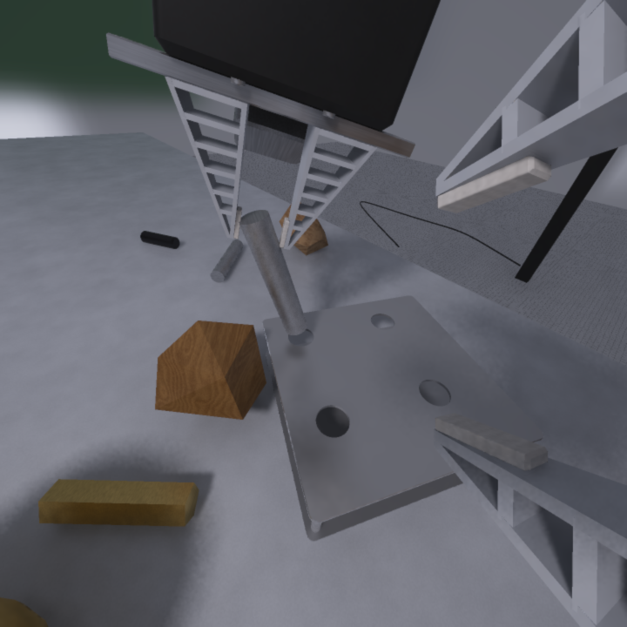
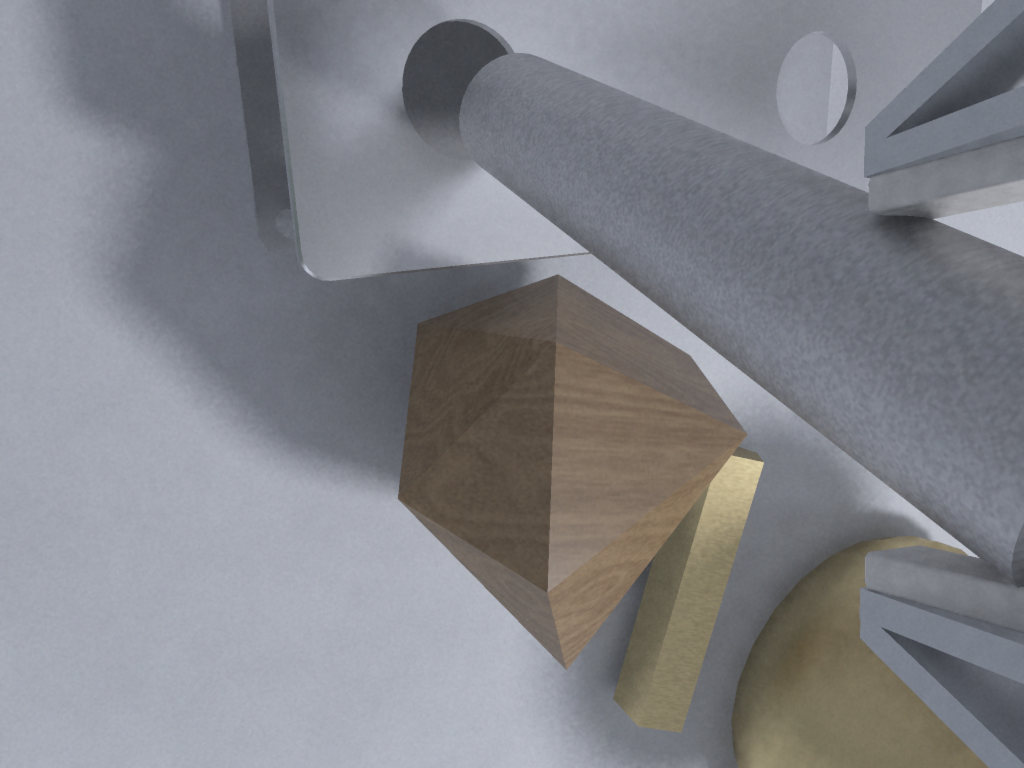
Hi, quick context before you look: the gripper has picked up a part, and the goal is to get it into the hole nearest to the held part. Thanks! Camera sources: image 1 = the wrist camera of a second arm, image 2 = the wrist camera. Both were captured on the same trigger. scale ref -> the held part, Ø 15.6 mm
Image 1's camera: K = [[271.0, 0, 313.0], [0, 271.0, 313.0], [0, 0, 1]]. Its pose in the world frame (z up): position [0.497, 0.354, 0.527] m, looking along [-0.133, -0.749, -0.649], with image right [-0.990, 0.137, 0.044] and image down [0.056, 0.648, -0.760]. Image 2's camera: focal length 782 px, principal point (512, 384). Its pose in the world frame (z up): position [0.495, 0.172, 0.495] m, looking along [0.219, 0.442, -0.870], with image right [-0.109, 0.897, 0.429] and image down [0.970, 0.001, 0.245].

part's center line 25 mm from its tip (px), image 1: (285, 299)
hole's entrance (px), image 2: (466, 91)
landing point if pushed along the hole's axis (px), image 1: (296, 339)
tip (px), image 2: (515, 117)
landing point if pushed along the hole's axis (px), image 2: (478, 121)

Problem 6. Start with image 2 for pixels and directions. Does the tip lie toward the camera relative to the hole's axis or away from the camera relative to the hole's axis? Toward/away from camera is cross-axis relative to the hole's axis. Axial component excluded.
away

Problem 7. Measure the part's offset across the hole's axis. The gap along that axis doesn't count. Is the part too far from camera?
Yes
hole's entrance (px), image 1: (301, 336)

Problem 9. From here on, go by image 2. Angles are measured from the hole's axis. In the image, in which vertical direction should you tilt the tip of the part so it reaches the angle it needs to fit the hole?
Down

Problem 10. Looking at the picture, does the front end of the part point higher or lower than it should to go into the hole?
higher
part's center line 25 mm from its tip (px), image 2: (608, 171)
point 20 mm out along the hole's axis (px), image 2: (529, 77)
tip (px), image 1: (296, 326)
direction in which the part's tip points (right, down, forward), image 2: [-0.39, -0.50, 0.78]
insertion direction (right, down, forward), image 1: [-0.04, 0.76, 0.65]
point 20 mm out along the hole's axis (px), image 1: (301, 316)
